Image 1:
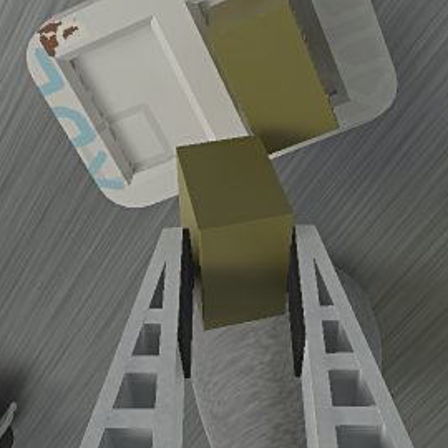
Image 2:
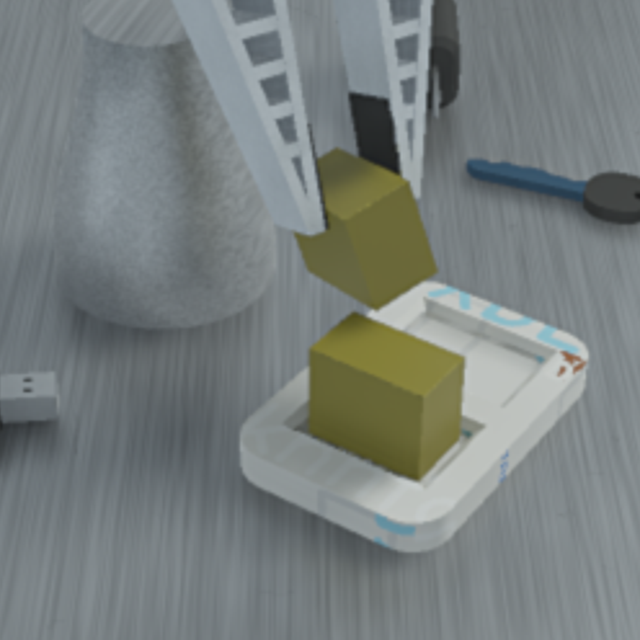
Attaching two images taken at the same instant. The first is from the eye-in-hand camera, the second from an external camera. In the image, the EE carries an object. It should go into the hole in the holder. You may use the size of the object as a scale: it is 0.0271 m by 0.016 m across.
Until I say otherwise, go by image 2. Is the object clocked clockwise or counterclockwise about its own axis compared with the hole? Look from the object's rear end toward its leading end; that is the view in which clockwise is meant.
clockwise
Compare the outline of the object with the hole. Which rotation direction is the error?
Clockwise
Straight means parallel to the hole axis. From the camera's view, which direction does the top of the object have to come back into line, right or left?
Right
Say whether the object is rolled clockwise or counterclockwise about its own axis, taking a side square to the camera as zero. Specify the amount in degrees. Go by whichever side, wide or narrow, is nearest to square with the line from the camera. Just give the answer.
counterclockwise, 24 degrees
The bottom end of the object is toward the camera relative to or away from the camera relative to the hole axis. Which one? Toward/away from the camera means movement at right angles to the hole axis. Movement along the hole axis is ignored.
toward
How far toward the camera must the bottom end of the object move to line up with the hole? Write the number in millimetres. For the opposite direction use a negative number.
-2.2
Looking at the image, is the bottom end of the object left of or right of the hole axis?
left
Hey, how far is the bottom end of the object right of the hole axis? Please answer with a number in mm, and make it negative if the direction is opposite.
-20.0
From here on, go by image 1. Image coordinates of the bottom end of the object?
(218, 191)
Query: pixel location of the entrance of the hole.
(140, 106)
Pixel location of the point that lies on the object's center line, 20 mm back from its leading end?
(243, 267)
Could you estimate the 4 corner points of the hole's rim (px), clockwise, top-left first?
(67, 63), (149, 26), (210, 146), (133, 177)
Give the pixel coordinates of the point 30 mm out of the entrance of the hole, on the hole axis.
(120, 171)
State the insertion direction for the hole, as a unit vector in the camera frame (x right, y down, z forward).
[0.02, -0.44, 0.90]
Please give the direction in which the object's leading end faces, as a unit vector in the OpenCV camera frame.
[-0.22, -0.60, 0.77]
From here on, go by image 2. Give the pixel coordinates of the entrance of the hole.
(462, 350)
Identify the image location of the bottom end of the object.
(372, 272)
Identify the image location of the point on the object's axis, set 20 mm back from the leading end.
(343, 190)
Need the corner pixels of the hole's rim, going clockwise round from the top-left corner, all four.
(377, 347), (425, 303), (546, 352), (500, 399)
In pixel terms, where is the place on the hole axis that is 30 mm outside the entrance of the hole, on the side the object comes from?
(471, 233)
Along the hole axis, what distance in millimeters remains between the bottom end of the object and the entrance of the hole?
20.4 mm
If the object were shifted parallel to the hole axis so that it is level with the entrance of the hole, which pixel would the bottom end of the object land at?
(369, 351)
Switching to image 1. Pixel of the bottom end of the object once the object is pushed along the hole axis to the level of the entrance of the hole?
(219, 145)
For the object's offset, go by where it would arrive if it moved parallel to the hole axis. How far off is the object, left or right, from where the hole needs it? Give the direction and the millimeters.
18.9 mm right
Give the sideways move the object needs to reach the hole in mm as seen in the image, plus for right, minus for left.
-18.9 mm
